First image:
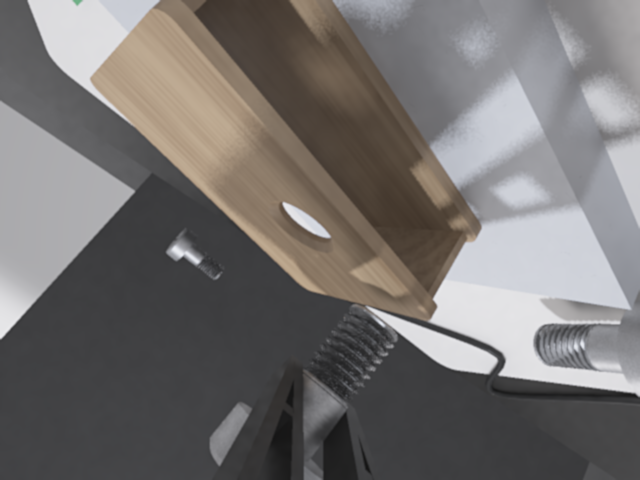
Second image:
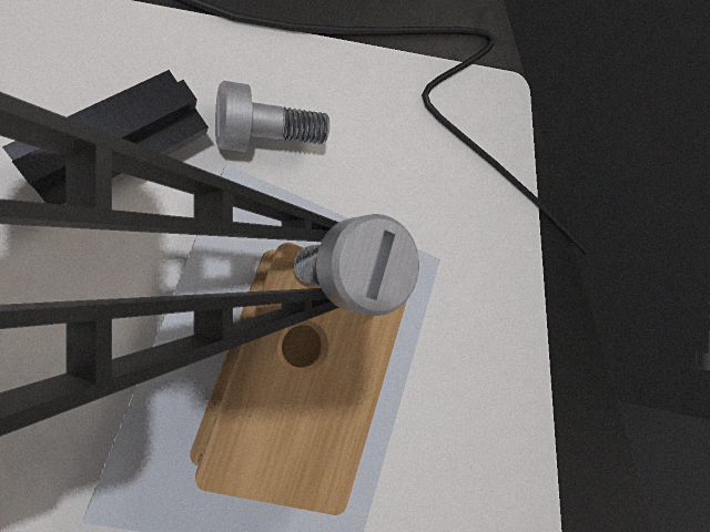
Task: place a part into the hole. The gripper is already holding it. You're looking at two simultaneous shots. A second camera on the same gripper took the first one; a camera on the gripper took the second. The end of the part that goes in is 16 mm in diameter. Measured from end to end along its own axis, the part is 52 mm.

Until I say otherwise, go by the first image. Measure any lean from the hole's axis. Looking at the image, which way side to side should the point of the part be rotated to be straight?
Left
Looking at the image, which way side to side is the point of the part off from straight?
Right
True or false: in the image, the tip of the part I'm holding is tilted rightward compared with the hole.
True
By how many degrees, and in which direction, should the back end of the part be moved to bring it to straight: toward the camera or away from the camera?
4°, toward the camera
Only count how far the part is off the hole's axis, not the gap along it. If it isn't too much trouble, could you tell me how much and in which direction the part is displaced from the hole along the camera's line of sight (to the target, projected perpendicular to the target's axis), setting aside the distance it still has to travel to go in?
10.2 mm away from the camera
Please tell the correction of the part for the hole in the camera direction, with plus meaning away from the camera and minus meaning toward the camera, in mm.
-10.2 mm
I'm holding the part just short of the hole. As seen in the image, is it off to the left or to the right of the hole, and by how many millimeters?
To the right, 30.8 mm
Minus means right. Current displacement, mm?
-30.8 mm
